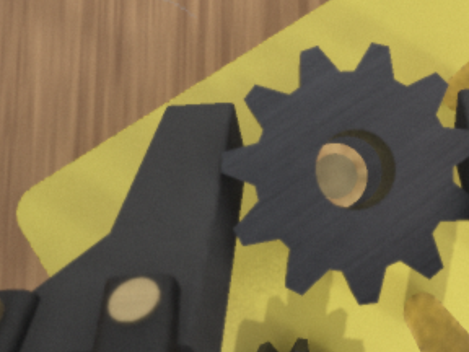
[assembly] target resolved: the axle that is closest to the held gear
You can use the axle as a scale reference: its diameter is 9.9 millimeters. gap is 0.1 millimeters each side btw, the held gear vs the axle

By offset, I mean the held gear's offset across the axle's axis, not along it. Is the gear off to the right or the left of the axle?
It's off to the right.

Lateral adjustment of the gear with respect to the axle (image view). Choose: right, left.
Left

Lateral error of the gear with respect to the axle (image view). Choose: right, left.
Right

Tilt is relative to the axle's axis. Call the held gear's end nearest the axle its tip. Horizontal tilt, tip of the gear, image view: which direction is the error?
Left

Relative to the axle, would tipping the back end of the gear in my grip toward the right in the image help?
No

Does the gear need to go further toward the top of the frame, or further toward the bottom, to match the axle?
Further toward the bottom
